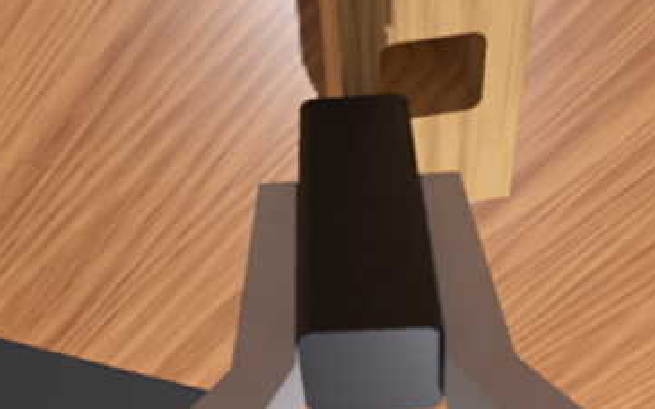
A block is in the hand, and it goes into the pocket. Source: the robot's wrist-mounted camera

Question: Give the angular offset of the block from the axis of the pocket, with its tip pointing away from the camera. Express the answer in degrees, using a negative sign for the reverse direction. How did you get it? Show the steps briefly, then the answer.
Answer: If it were straight, the block would be seen about 47° from end-on
It's seen about 42° from end-on
Its tail end leans 47 - 42 = 5° nearer to the camera, so its tip points further from the camera
Answer: 5

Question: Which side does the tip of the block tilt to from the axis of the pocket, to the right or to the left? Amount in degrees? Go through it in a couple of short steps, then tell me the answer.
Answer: Tip at (355, 136)
30 mm back along its center line: (366, 286)
If it were straight, that would be at (395, 294)
The difference has a component of 24.6 px to the left
At about 7.35 px/mm, that's 24.6 / 7.35 = 3.3 mm
Its tail end leans asin(3.3 / 30) = 6° that way, so its tip points to the right
Answer: right, 6°

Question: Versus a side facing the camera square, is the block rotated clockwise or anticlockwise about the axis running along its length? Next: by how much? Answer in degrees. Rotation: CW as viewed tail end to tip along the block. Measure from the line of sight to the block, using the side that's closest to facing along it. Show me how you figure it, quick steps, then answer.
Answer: Across its tip, its midline runs from (302, 139) to (409, 132)
Square to the camera, that would run from (302, 139) to (409, 132)
So it's rolled about 0°
Answer: 0°
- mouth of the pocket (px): (432, 78)
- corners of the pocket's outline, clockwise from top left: (378, 45), (488, 29), (481, 108), (380, 123)
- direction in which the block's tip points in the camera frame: [0.01, -0.58, 0.82]
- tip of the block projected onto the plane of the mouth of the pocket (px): (346, 100)
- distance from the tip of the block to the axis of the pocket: 15.0 mm
